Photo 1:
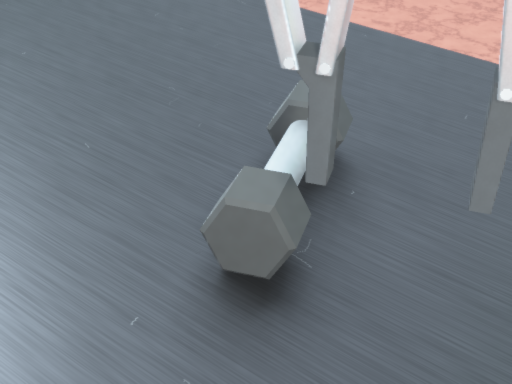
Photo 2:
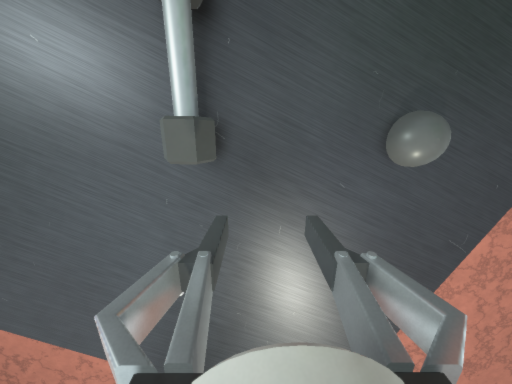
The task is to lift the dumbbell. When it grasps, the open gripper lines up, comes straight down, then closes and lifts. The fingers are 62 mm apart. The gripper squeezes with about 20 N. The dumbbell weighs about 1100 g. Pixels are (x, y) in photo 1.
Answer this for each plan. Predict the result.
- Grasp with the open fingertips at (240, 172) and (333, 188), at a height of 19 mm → It's held firmly, and lifts cleanly.
